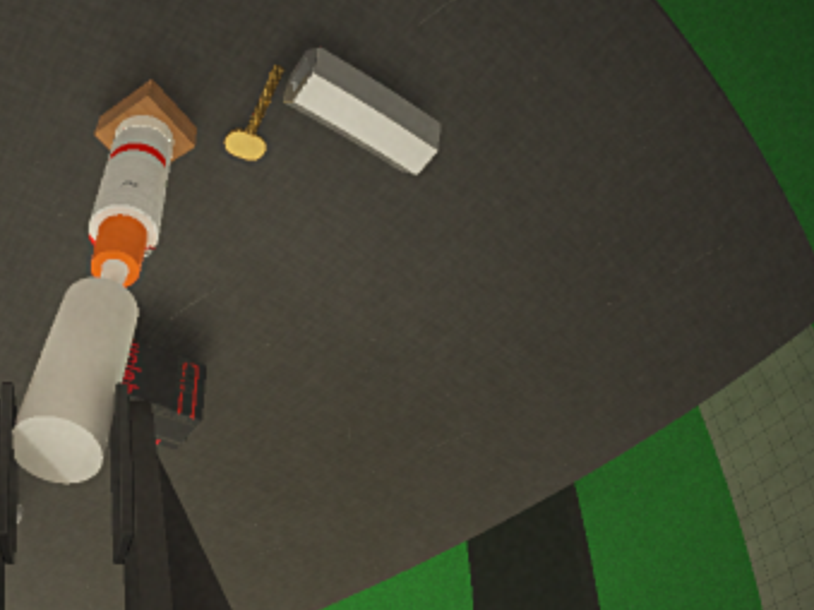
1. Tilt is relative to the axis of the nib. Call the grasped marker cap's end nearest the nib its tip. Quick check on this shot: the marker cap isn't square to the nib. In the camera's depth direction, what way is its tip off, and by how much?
Away from the camera, 8°
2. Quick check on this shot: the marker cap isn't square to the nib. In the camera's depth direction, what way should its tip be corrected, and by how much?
Toward the camera, 8°
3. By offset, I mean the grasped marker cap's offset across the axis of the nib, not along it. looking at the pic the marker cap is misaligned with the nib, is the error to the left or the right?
to the left
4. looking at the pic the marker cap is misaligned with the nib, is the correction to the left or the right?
to the right
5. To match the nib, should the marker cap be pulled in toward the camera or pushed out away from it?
Pushed out
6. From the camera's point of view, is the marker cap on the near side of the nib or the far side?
The near side.
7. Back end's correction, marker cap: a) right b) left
a
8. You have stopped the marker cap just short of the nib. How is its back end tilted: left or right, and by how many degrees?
Left, 3°
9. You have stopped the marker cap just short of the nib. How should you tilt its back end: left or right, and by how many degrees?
Right, 3°
